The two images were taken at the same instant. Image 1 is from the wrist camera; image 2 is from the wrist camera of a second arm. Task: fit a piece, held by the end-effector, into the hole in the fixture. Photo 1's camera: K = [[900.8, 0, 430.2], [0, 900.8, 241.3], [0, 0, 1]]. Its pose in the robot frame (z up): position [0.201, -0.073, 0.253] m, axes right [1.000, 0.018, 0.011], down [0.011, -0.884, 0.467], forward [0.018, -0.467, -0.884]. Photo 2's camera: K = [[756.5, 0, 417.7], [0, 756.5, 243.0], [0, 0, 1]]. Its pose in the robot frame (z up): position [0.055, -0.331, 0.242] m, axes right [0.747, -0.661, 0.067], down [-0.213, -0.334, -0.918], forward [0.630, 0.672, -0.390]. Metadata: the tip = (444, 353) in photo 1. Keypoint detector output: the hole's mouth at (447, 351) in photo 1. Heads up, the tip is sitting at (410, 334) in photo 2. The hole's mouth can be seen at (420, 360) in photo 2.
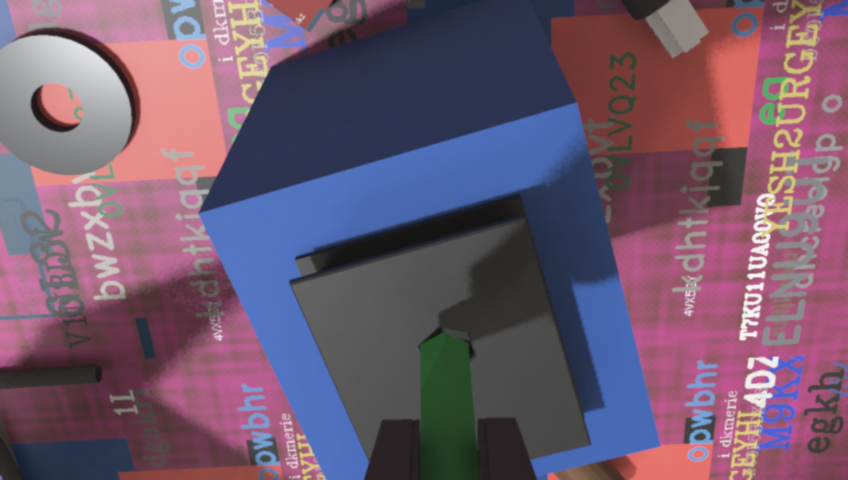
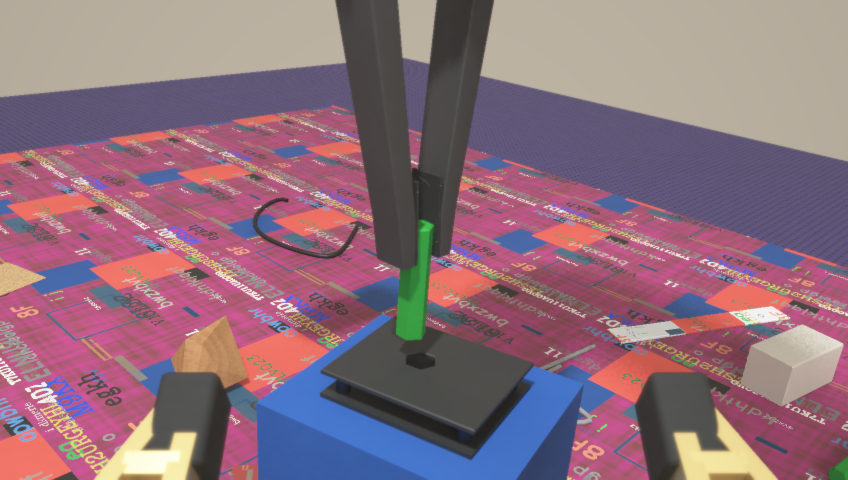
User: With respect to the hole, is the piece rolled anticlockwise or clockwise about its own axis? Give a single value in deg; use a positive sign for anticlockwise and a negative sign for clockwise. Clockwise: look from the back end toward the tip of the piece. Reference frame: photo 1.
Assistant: -16

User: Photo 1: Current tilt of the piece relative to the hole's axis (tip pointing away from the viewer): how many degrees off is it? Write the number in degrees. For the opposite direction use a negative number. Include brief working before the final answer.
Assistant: Tip at (444, 353)
30 mm back along its center line: (449, 464)
If it were straight, that would be at (449, 464)
The difference has a component of 0.0 px away from the viewer
At about 4.91 px/mm, that's 0.0 / 4.91 = 0.0 mm
Its back end leans asin(0.0 / 30) = 0° that way
Answer: 0

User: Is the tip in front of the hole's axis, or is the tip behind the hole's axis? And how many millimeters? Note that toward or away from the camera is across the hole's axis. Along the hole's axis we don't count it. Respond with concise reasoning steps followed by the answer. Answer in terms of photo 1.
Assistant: Photo 1: tip at (444, 353), hole at (447, 351)
Photo 2: tip at (410, 334), hole at (420, 360)
Let g be the gap along the axis, d the offset away from photo 1's camera, and s the offset to the right in photo 1
s ≈ -0.6 mm
In photo 1 it looks 0.4 mm out along the axis: 0.57 g + 0.82 d = 0.4
In photo 2 it looks 8.2 mm out along the axis: 0.85 g - 0.35 d + 0.39 s = 8.2
Solving: g = 7.9 mm, d = -5.0 mm
Answer: in front, 5.0 mm
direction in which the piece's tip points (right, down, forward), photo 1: [-0.01, -0.47, 0.88]
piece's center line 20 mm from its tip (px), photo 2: (414, 280)
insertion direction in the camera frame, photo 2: [-0.07, 0.92, 0.39]
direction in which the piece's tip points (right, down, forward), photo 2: [-0.07, 0.92, 0.39]
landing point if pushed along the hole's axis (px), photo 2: (409, 354)
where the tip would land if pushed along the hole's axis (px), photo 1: (443, 330)

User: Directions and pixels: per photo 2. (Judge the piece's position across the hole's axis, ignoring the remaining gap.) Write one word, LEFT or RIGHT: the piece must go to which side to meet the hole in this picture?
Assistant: RIGHT

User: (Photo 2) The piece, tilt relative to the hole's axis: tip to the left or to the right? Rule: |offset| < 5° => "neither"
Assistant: neither
